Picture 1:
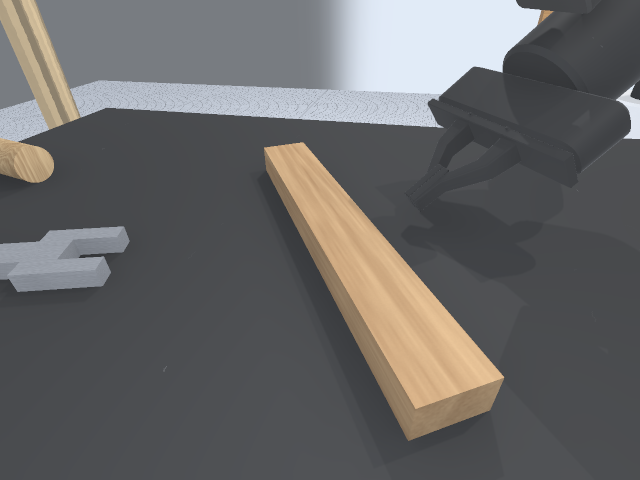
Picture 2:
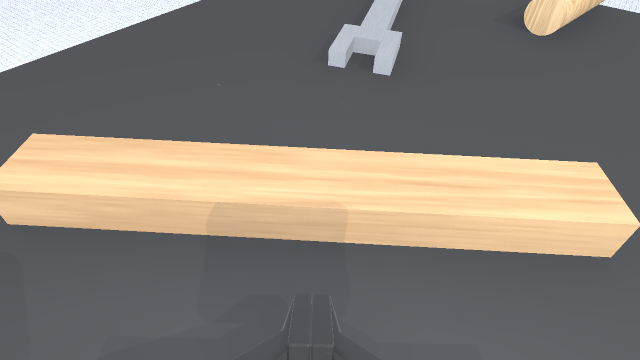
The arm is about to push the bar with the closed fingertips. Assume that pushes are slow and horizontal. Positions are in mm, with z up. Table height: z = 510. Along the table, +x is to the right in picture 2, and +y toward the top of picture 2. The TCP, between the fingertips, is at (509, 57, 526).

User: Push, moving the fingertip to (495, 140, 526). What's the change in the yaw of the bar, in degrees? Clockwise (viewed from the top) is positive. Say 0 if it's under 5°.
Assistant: 13
